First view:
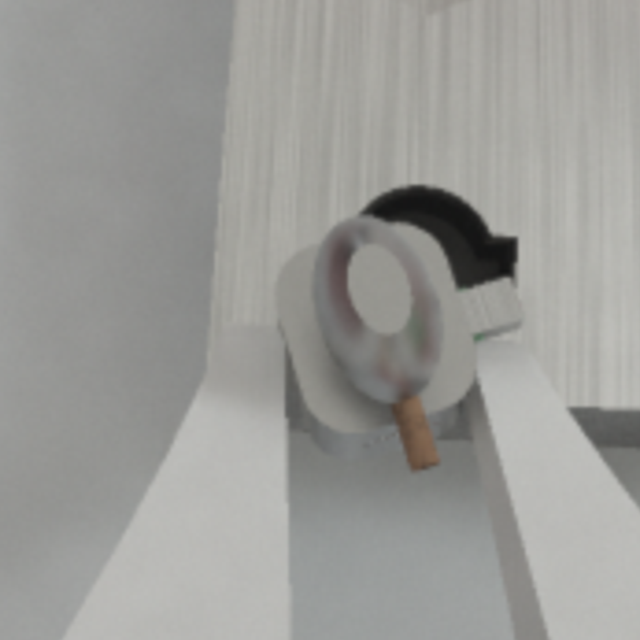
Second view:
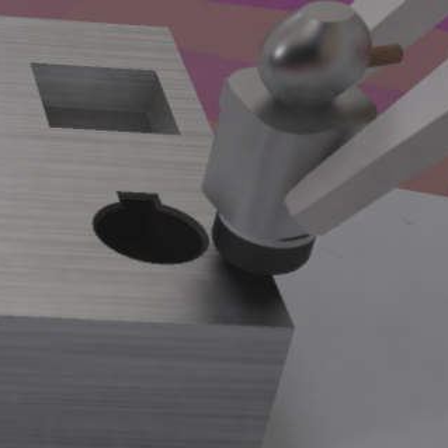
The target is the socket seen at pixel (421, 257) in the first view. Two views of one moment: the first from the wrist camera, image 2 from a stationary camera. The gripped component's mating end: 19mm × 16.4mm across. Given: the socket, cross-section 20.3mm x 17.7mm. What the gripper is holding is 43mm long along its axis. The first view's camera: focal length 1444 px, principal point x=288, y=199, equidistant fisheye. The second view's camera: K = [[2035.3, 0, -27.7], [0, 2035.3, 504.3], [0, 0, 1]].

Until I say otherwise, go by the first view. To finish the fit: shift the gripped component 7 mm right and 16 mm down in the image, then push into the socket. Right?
Not yet. That move goes the wrong way. Swing the gripped component's rear end 4.0° right, pivoting on its tip. Twist it 19.6° clockwise, as seen from its rear end. Move the gripped component 7 mm right and 16 mm up in the image. Then push it straight in.
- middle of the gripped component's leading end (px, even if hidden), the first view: x=370, y=381
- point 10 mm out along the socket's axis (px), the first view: x=431, y=235
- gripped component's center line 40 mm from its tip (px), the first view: x=378, y=296
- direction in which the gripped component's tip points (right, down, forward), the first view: [0.03, 0.32, 0.95]
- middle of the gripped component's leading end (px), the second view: x=260, y=245
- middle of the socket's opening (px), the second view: x=150, y=231
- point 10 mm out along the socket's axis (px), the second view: x=162, y=178
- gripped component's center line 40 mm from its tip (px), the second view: x=322, y=27
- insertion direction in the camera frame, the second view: [-0.14, 0.77, 0.63]
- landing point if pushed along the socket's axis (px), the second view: x=257, y=256
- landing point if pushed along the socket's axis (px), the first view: x=368, y=384
